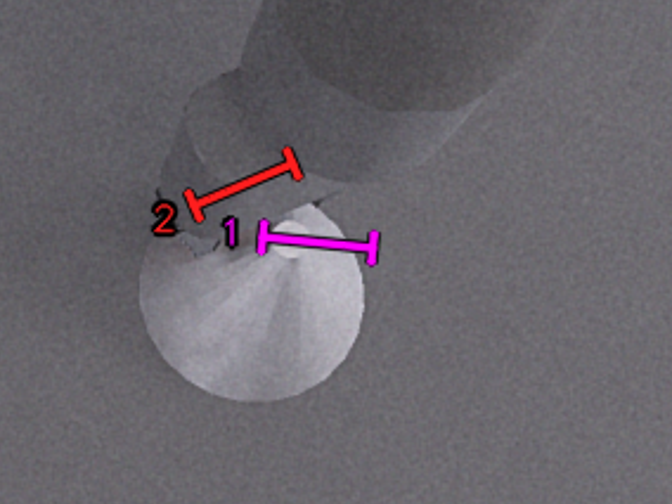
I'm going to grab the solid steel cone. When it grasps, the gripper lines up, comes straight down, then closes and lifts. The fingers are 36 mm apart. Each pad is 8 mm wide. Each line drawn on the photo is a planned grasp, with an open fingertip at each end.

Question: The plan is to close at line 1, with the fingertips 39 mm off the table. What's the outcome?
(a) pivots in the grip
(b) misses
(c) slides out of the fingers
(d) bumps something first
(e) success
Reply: d
